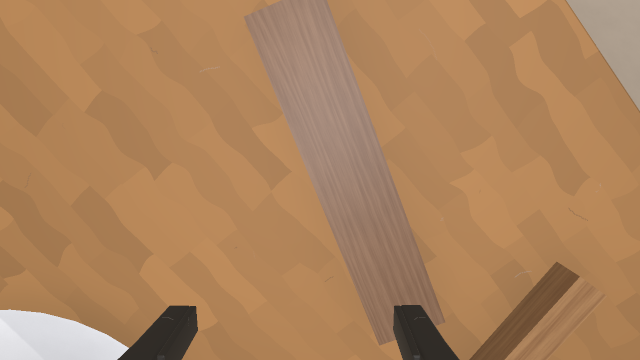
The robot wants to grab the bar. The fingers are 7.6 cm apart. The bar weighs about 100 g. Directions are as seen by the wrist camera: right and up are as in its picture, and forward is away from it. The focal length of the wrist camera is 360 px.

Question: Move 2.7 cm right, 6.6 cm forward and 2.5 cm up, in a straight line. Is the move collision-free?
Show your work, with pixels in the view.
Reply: Path of the gripper's tip: (295, 317) to (350, 229)
Height above the table: 9.6 cm to 2.6 cm
Nothing is in the way.
Answer: Yes

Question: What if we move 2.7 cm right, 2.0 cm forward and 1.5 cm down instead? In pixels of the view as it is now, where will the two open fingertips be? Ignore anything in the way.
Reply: (274, 334) and (445, 334)

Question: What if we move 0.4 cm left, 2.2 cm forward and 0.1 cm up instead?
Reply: (205, 296) and (374, 295)

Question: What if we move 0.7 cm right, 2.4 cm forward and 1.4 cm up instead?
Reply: (231, 266) and (398, 266)

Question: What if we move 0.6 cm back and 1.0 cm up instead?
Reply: (191, 296) and (396, 295)

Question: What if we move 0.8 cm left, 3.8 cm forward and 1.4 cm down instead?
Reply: (207, 317) and (361, 317)

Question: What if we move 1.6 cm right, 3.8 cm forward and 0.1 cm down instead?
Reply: (255, 290) and (409, 290)
